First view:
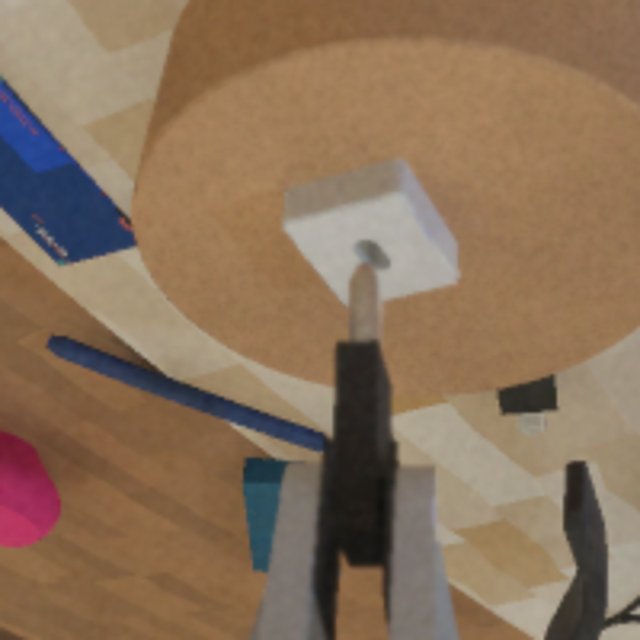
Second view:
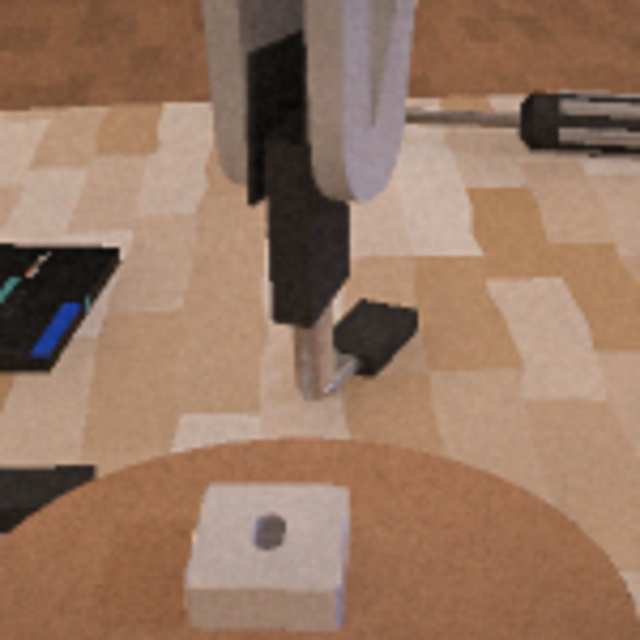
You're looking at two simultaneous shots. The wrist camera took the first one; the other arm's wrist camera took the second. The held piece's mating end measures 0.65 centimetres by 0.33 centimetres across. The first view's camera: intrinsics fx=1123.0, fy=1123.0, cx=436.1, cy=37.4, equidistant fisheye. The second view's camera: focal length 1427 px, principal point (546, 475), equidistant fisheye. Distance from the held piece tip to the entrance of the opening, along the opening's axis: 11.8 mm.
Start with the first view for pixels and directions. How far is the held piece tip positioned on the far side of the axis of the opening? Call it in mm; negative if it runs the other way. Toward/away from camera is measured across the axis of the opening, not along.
-12.1

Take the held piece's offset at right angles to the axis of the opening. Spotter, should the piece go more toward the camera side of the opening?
No

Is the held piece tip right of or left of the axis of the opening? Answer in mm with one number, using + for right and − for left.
-0.6

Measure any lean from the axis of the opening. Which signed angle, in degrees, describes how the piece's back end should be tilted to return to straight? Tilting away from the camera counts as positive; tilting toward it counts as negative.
-4.4°

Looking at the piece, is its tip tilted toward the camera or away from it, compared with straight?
toward

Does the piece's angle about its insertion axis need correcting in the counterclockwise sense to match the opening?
Yes.

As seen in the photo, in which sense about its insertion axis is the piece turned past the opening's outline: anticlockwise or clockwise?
clockwise
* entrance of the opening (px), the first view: (372, 255)
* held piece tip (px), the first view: (366, 272)
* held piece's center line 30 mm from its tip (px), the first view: (363, 521)
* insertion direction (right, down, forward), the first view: [0.00, -0.66, 0.75]
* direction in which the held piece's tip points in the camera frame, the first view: [-0.02, -0.72, 0.70]
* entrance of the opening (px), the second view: (269, 531)
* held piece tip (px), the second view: (315, 391)
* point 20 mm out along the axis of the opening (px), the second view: (260, 373)
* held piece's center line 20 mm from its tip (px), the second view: (309, 234)
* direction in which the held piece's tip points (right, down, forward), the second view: [-0.06, 0.79, 0.60]
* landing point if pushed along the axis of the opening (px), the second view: (318, 478)
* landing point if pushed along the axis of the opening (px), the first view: (370, 194)
